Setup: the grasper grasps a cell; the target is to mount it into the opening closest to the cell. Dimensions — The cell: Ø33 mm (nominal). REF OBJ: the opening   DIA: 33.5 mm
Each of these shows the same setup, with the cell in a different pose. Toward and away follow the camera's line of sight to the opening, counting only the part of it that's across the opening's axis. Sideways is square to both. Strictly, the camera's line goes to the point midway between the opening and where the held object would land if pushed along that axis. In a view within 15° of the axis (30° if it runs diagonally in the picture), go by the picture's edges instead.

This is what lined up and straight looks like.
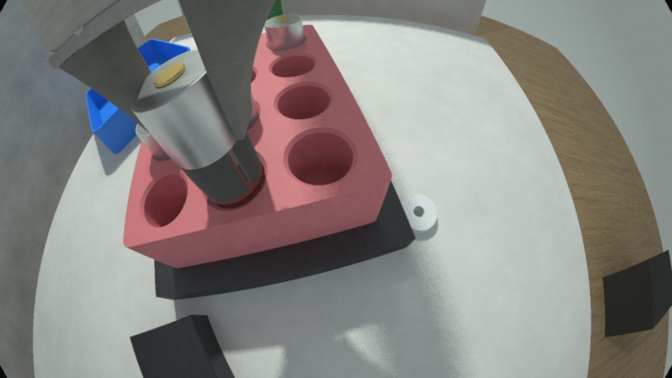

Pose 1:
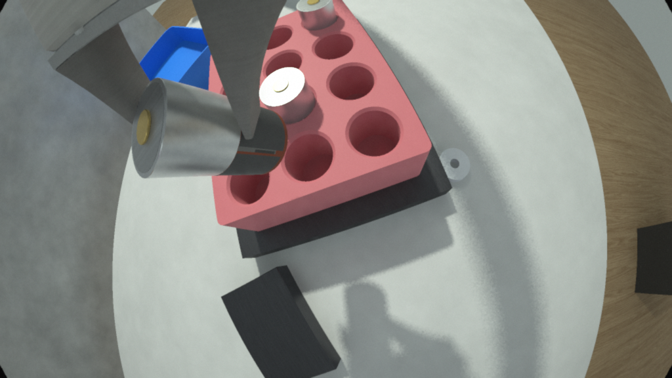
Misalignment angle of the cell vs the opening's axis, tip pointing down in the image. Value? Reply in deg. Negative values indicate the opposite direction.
-16

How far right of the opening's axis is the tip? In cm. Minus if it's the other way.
-1.1

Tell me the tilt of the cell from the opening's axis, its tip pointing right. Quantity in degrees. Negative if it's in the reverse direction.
12

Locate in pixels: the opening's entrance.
(307, 155)

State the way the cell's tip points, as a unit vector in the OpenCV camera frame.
[0.39, -0.06, 0.92]

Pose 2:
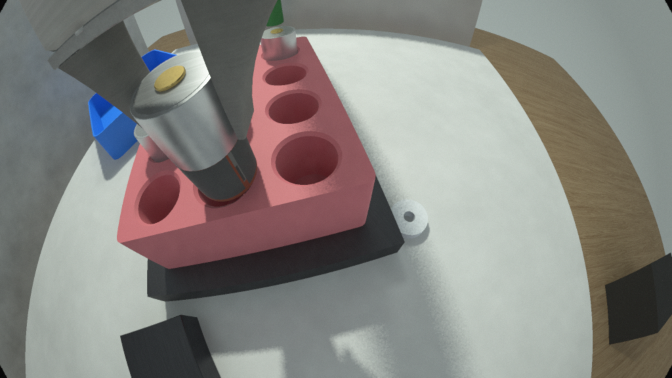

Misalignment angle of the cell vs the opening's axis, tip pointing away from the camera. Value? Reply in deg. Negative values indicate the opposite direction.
8

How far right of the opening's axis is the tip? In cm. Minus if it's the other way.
0.3

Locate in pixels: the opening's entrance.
(222, 176)

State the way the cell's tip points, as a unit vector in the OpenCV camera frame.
[-0.06, 0.42, 0.91]

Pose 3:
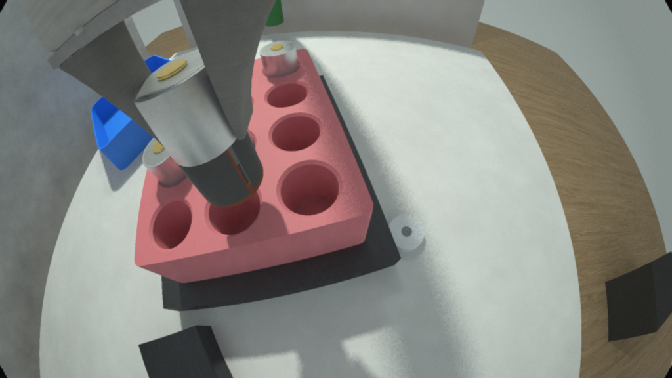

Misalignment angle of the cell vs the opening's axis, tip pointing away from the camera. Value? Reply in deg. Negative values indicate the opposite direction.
-3

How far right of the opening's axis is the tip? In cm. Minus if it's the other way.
0.9

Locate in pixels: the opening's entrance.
(232, 206)

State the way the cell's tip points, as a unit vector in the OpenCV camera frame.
[0.05, 0.56, 0.83]

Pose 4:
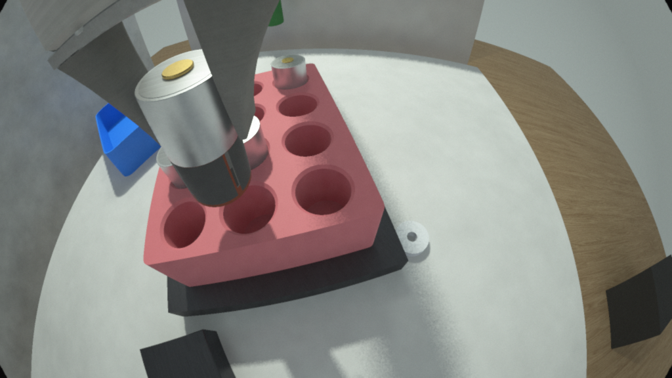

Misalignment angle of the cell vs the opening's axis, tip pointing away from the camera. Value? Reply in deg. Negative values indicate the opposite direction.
6

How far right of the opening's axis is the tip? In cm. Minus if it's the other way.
-0.5

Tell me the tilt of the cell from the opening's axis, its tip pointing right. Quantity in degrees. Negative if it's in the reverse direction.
-4

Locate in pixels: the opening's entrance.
(247, 206)

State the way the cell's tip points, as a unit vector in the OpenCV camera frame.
[-0.11, 0.54, 0.83]

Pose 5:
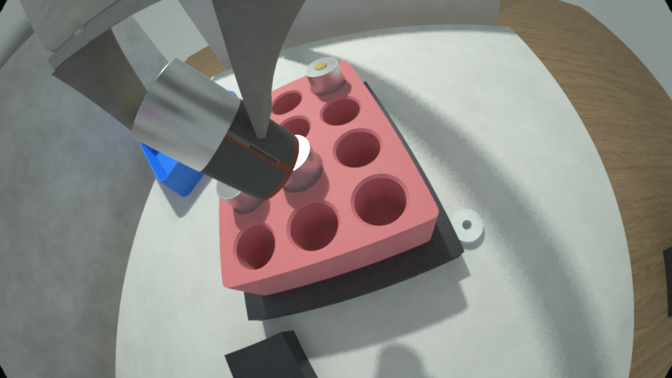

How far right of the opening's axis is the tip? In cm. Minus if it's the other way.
0.4

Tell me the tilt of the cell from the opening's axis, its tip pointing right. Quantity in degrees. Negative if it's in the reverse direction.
24

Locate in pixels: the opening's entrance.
(312, 225)

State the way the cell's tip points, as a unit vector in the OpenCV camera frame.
[0.64, 0.39, 0.66]

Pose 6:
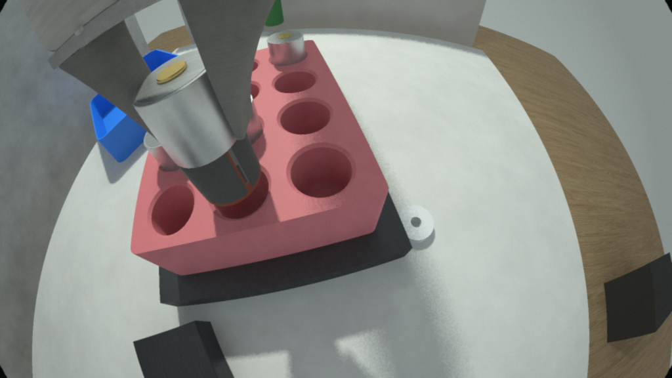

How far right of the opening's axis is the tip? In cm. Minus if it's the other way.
0.0

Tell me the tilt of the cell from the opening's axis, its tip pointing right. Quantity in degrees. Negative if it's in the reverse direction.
0

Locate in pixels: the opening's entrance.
(238, 188)

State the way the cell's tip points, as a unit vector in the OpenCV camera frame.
[0.01, 0.52, 0.85]
